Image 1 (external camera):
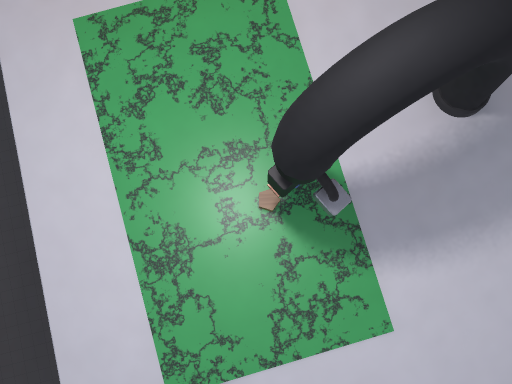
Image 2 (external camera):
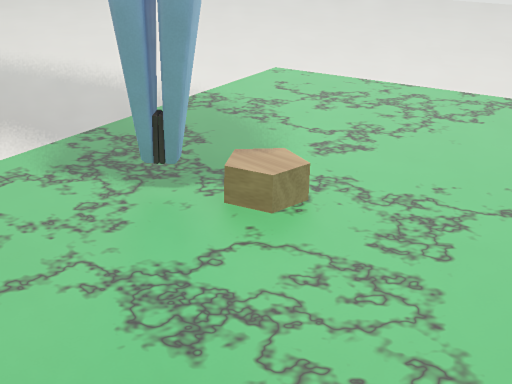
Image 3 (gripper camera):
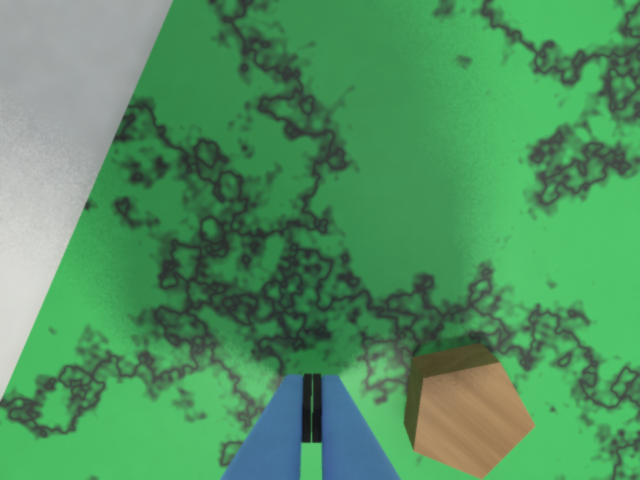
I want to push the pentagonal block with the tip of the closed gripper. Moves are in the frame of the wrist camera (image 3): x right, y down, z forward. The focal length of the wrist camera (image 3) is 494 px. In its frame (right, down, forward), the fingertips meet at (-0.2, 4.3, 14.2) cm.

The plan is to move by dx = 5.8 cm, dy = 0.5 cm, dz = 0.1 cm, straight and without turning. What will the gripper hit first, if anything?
The pentagonal block

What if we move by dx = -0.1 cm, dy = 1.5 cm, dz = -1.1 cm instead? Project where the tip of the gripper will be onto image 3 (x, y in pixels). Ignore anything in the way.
(306, 456)

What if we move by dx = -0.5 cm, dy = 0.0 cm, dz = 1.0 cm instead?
(295, 378)
